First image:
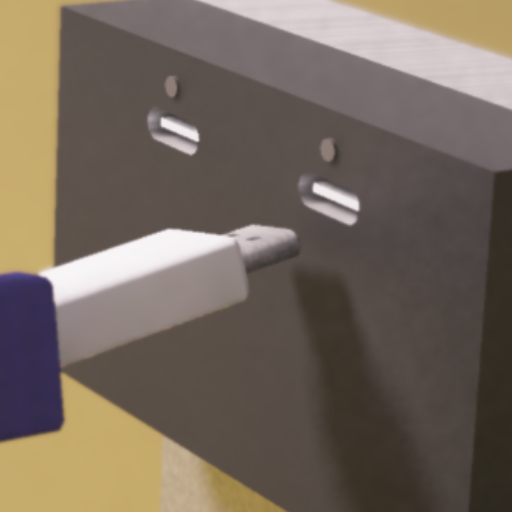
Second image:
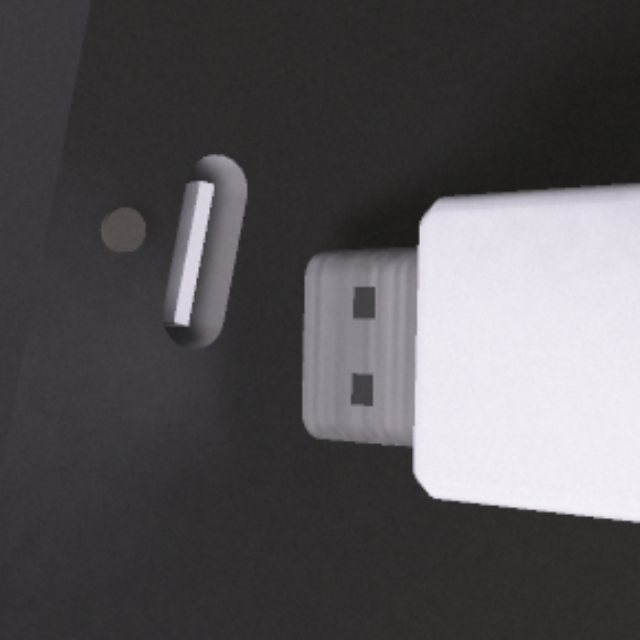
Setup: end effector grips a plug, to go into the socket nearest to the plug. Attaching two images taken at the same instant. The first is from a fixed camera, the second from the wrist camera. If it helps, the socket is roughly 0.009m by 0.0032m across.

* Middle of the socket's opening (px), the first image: [328, 197]
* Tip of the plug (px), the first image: [276, 239]
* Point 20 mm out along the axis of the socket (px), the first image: [135, 226]
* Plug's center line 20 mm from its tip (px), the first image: [84, 307]
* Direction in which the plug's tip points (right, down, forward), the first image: [0.84, -0.28, 0.47]
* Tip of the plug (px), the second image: [320, 344]
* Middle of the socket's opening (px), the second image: [205, 252]
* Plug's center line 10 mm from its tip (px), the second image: [533, 349]
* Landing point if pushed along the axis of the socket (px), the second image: [275, 345]
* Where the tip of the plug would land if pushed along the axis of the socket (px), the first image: [303, 235]
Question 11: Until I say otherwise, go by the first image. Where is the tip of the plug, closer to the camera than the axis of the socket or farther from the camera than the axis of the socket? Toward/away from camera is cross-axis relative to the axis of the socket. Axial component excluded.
Farther
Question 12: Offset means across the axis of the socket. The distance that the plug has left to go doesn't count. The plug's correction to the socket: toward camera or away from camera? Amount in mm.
Toward camera, 4.7 mm.
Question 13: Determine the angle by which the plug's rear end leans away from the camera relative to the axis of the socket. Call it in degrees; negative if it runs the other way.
3
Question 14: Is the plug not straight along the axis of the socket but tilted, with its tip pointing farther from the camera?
No
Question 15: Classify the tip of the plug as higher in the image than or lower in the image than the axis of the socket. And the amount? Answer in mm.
Lower, 3.0 mm
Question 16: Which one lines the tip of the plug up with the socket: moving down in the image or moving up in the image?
Up
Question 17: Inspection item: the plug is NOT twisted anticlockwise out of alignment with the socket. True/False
False
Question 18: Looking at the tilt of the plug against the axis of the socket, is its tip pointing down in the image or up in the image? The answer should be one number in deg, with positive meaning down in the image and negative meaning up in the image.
-9
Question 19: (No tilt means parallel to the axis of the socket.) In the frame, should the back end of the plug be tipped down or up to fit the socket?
up
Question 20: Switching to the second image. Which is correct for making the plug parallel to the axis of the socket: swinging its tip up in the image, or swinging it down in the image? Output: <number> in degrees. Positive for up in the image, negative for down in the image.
-2
